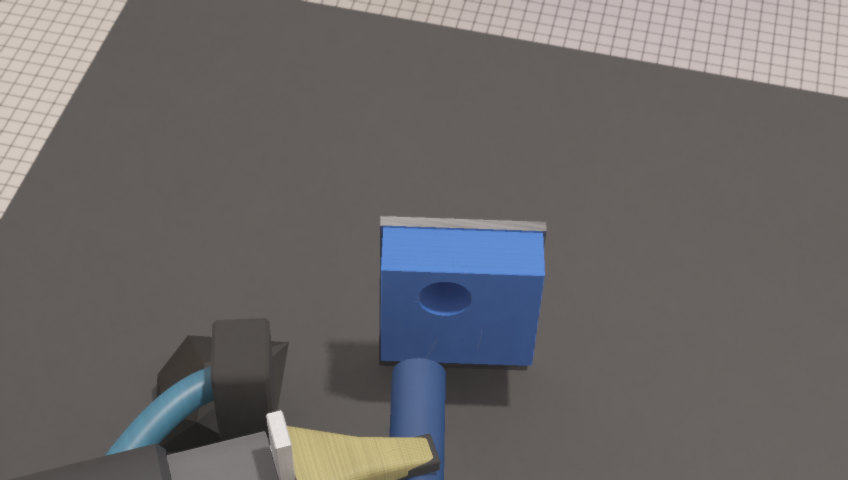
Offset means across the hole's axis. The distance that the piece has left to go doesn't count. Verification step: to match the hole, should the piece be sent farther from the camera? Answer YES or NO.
YES

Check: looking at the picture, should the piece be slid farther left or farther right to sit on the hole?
Farther right

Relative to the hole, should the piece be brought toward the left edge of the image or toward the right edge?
It should be brought toward the right edge.
